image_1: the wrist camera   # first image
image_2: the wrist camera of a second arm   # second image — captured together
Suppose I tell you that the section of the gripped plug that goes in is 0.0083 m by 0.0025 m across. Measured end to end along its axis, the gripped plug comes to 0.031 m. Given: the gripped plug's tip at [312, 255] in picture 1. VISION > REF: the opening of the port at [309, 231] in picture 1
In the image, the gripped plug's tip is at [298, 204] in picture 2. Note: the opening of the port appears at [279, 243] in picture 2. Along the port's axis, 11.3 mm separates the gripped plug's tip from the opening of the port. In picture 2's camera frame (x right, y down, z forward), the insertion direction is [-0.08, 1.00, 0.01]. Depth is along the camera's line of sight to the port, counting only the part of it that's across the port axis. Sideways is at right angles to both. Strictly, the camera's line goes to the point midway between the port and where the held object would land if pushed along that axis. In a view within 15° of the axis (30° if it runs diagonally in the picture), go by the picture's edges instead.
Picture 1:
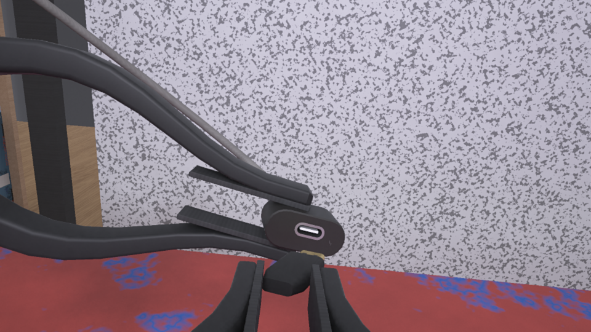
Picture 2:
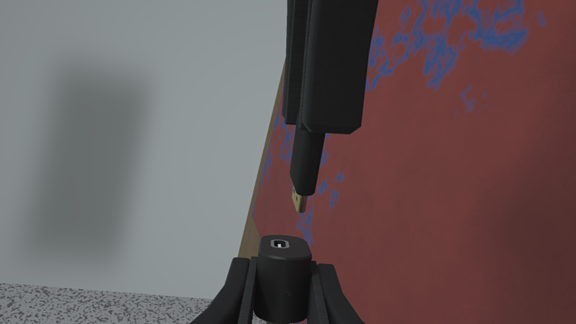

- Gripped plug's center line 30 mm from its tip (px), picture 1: [277, 286]
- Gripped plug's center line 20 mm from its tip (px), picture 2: [308, 141]
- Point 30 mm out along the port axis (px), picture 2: [288, 136]
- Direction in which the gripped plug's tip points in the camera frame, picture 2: [-0.11, 0.85, 0.51]
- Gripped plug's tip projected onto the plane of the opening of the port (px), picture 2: [295, 244]
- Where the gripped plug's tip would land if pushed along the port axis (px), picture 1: [306, 242]
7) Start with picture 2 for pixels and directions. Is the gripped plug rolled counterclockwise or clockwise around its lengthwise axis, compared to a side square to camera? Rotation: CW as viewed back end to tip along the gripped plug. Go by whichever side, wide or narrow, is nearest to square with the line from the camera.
Counterclockwise
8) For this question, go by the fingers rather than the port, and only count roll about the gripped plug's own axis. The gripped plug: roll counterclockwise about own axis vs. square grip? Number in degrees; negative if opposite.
0
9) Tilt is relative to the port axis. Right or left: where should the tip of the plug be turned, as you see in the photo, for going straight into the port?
right
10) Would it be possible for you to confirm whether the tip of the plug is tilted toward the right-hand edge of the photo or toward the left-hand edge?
It is tilted toward the left-hand edge.
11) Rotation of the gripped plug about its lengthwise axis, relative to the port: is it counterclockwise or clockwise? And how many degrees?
Counterclockwise, 12°
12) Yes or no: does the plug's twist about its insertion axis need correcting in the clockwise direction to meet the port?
Yes
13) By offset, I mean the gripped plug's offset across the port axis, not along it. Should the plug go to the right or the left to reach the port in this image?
The left
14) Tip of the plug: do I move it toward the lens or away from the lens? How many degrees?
Toward the lens, 30°
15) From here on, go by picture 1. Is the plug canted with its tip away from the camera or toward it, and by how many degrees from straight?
Tip away from the camera, 21°
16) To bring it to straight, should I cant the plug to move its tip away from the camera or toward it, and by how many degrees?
Tip toward the camera, 21°
